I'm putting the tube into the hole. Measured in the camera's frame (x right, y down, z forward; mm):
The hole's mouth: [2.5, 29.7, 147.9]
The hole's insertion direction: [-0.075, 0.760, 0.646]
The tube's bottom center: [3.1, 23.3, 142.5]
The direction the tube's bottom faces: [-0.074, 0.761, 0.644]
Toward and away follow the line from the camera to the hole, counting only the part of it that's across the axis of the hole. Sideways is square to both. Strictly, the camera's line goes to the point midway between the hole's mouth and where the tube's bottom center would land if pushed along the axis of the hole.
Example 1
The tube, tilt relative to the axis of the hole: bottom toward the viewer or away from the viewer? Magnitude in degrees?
Toward, 0.1°
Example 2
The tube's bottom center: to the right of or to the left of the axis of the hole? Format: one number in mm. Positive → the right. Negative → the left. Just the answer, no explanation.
0
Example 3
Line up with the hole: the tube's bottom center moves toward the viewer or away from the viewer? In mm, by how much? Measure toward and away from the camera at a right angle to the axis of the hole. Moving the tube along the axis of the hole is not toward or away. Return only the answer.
0 mm
